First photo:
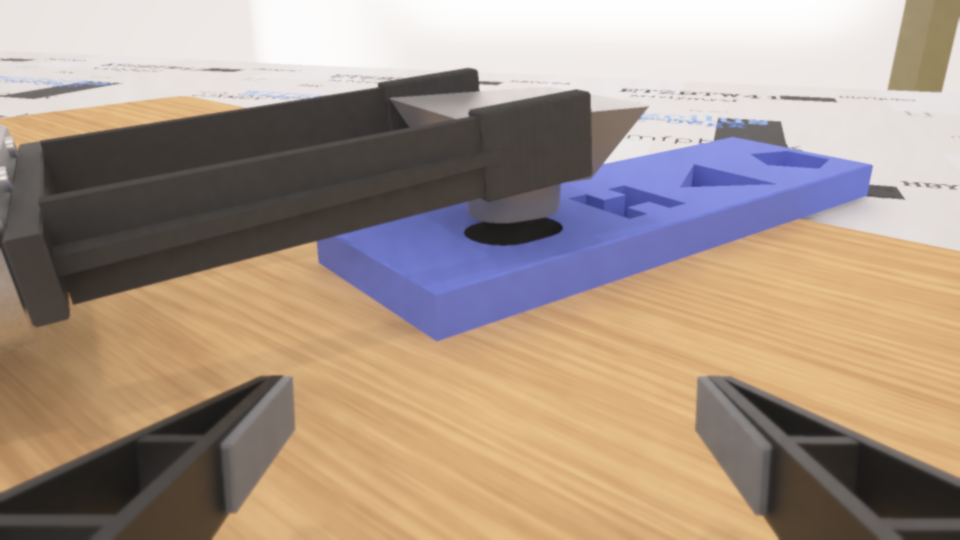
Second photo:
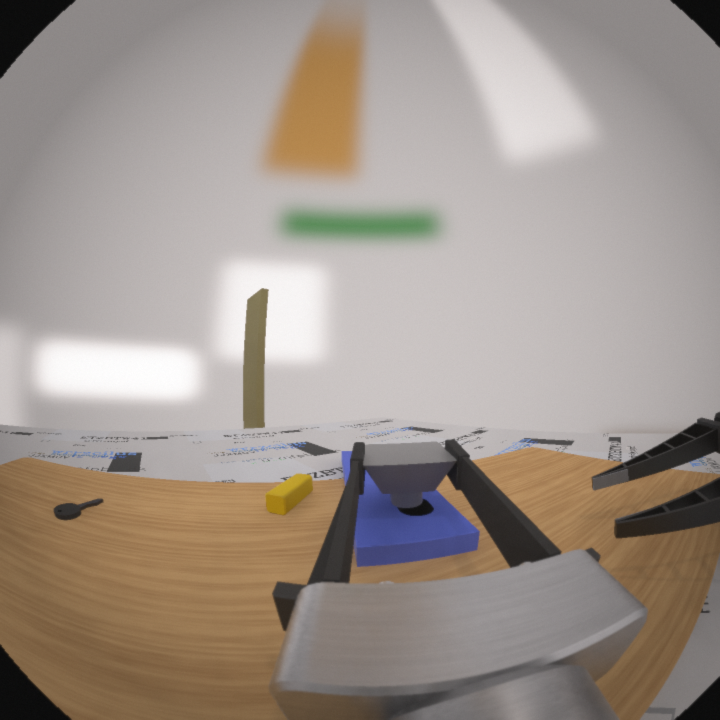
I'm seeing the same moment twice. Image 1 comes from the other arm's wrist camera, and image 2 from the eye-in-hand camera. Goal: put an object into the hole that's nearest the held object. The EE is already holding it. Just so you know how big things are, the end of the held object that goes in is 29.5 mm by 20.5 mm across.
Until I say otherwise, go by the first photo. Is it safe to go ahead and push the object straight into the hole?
Not yet. Turn the object 8 degrees counterclockwise, as seen from its top. Shift the object 6.0 mm towards the camera. Then push it straight in.
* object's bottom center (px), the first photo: x=513, y=211
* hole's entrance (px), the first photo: x=513, y=229
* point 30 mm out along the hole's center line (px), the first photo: x=515, y=129
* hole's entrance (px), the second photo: x=414, y=505
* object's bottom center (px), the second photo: x=405, y=499
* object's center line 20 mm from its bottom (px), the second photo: x=405, y=471
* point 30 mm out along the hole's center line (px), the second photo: x=415, y=463
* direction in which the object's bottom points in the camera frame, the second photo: [0.03, 1.00, -0.08]
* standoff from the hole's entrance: 3.7 mm
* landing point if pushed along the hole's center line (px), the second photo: x=405, y=504
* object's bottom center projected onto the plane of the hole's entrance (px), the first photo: x=513, y=223

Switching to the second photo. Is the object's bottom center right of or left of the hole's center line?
left

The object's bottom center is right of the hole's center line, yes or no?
no
